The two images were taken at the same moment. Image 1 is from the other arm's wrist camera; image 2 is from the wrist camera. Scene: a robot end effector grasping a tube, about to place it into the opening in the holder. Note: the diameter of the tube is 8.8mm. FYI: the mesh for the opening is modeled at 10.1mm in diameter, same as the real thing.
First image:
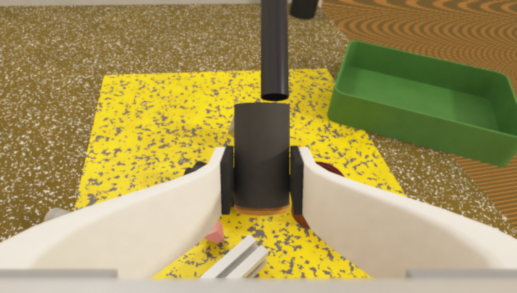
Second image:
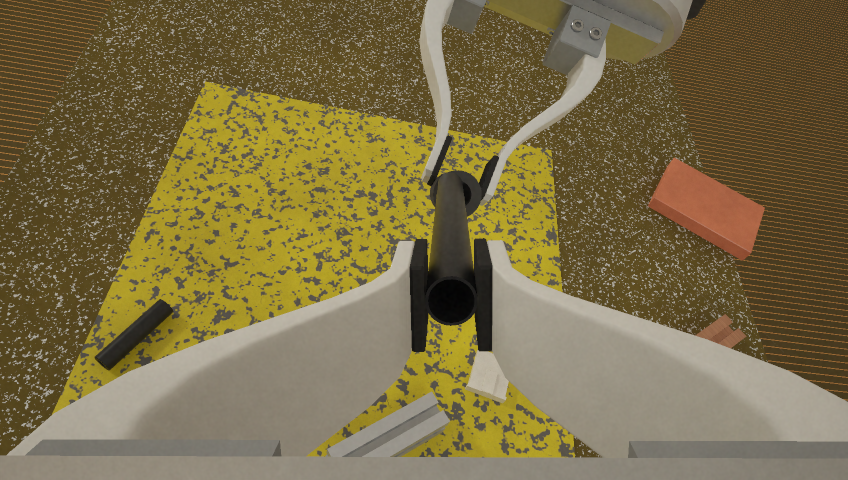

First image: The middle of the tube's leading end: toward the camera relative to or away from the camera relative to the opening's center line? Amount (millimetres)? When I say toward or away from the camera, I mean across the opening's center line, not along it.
Toward, 2.2 mm

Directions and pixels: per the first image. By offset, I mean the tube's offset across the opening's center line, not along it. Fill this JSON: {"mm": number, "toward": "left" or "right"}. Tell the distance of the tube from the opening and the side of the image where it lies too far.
{"mm": 4.0, "toward": "right"}

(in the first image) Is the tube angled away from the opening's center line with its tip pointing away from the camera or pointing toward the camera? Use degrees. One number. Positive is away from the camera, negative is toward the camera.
-11

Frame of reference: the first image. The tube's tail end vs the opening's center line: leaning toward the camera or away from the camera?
Away
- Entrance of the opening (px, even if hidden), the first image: [261, 104]
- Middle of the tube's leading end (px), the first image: [274, 97]
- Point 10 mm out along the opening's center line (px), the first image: [261, 73]
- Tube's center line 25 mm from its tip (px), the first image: [274, 22]
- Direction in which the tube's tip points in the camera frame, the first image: [0.00, 0.99, -0.17]
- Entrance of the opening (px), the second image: [457, 194]
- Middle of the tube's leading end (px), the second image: [450, 184]
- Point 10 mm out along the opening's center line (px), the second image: [459, 195]
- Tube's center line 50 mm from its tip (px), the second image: [450, 215]
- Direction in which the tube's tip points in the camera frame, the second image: [0.03, -0.25, 0.97]
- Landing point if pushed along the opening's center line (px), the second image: [449, 184]
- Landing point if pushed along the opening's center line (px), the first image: [274, 104]

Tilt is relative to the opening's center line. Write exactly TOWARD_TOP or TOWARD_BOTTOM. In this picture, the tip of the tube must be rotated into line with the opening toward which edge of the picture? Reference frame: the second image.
TOWARD_BOTTOM
